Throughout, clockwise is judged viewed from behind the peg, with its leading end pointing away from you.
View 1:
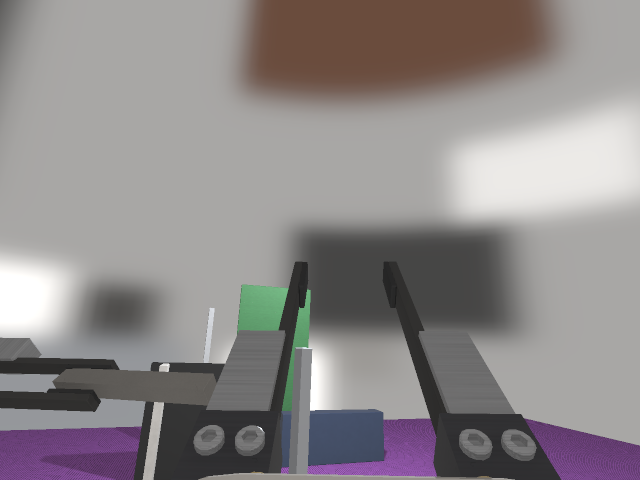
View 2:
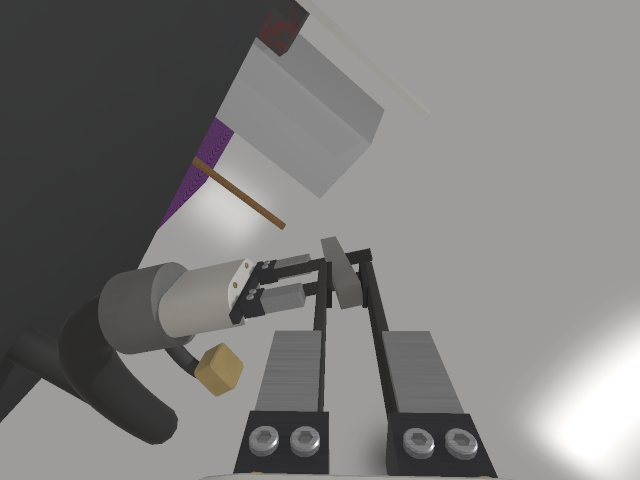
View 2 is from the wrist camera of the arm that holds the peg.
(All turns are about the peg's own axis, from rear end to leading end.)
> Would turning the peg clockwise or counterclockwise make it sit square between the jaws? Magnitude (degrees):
11° clockwise
